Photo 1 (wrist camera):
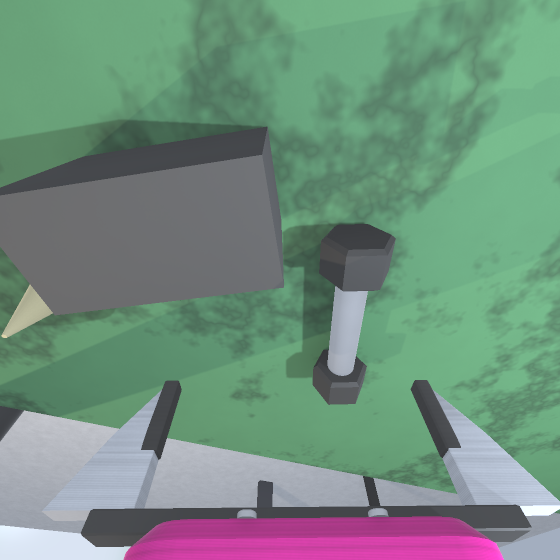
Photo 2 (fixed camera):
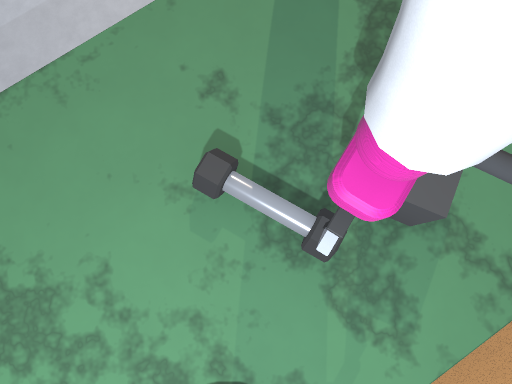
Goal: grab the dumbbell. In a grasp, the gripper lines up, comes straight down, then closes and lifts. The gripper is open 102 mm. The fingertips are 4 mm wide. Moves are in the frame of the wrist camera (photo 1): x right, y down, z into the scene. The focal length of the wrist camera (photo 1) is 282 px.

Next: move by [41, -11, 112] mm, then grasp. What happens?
It's held firmly, and lifts cleanly.
